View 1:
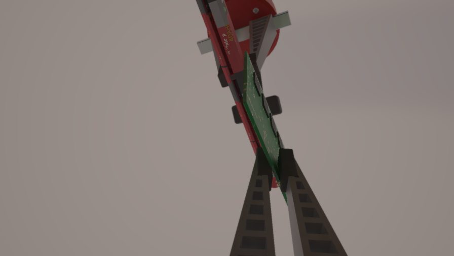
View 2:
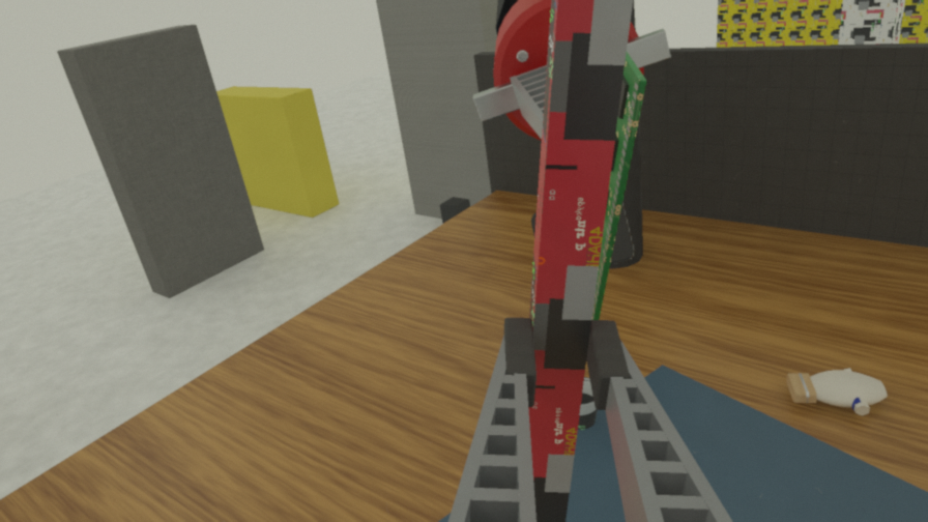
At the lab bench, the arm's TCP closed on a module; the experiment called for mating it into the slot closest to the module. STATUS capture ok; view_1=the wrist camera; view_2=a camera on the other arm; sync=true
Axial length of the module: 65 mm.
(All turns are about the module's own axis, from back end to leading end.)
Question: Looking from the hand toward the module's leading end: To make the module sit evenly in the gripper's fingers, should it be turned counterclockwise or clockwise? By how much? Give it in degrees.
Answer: 24 deg clockwise
